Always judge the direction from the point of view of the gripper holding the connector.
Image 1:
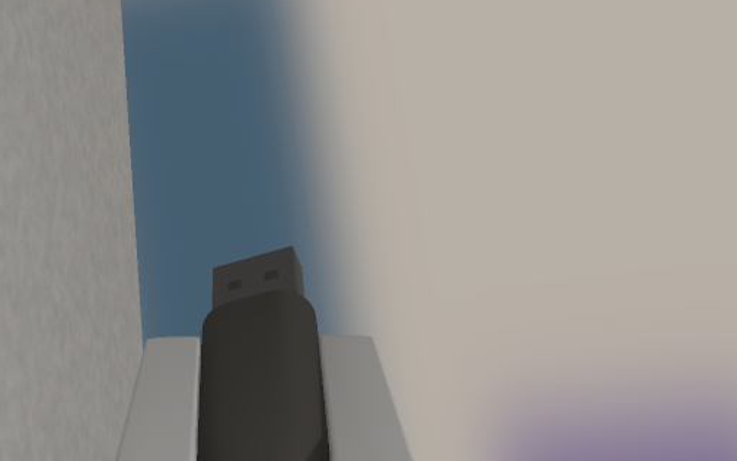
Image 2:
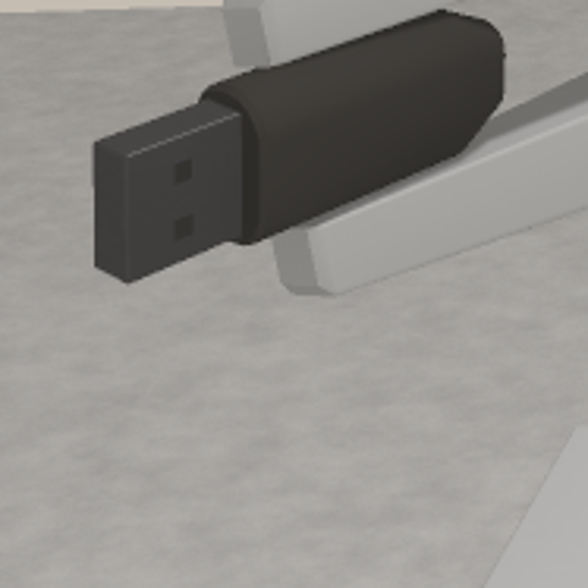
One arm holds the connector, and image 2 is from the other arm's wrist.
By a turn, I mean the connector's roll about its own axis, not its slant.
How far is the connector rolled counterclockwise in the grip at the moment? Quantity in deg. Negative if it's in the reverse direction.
18
